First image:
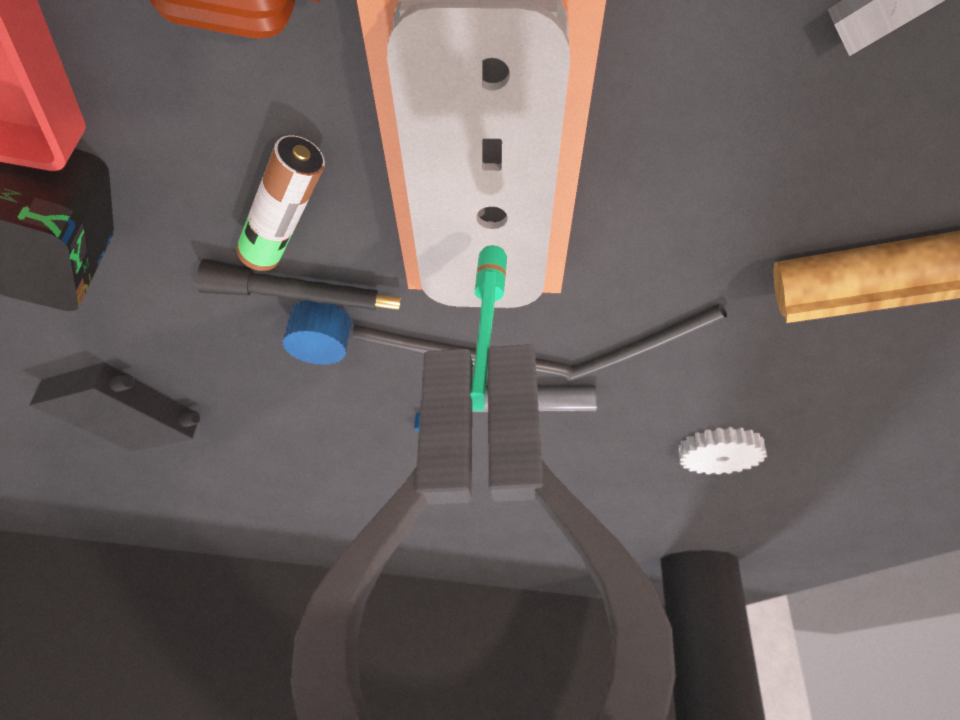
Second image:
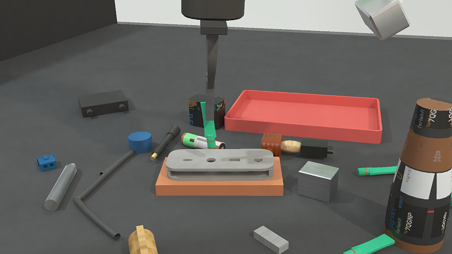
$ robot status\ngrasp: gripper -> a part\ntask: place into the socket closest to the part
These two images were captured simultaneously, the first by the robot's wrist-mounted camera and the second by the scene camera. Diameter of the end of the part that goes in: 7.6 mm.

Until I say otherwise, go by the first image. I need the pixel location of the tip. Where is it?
[493, 252]
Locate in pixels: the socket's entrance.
[491, 218]
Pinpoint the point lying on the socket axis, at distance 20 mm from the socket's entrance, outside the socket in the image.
[489, 274]
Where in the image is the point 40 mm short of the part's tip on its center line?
[478, 390]
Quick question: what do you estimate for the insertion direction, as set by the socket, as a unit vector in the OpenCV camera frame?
[0.04, -0.85, 0.53]
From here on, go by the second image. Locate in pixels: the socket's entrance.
[211, 159]
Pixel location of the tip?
[211, 147]
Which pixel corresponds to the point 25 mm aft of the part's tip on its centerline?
[208, 121]
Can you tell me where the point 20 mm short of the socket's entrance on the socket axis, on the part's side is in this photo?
[210, 140]
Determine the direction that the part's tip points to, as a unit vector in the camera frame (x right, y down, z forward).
[0.10, 0.93, 0.35]
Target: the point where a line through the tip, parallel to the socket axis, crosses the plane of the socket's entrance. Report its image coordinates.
[212, 160]
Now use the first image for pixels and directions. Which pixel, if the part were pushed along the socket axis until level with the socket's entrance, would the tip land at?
[495, 215]
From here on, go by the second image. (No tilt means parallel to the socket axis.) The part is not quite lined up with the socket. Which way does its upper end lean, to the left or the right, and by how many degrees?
To the left, 4°
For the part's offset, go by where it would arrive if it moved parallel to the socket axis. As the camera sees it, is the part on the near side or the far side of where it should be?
the near side
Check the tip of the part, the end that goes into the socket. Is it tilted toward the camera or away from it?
Toward the camera
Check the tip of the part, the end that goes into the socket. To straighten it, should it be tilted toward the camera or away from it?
Away from it
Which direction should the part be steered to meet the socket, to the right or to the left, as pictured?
It should be steered to the left.
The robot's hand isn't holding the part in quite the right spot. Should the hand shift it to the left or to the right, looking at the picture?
It should shift it to the left.
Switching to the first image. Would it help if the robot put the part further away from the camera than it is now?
Yes
